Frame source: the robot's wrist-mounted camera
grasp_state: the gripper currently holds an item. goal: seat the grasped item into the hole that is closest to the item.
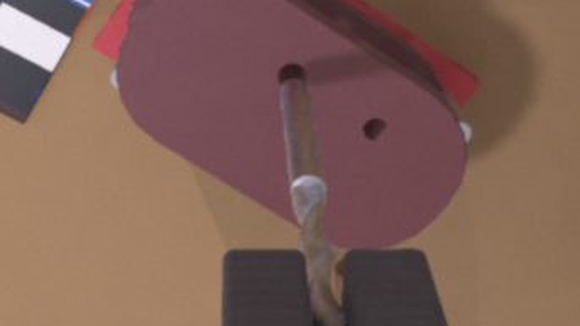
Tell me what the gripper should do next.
It's lined up and straight, so push it straight in.
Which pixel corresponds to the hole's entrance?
(292, 76)
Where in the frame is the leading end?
(294, 90)
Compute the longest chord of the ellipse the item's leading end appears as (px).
23
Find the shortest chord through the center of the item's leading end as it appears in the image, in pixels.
21
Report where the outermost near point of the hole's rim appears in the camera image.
(290, 63)
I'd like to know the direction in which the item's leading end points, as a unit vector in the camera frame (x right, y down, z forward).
[0.02, -0.29, 0.96]
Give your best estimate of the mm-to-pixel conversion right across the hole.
5.2
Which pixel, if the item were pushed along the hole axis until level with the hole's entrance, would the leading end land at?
(292, 76)
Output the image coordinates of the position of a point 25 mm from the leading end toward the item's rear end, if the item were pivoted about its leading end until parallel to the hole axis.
(304, 159)
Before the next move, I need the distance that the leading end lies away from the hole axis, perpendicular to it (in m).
0.000
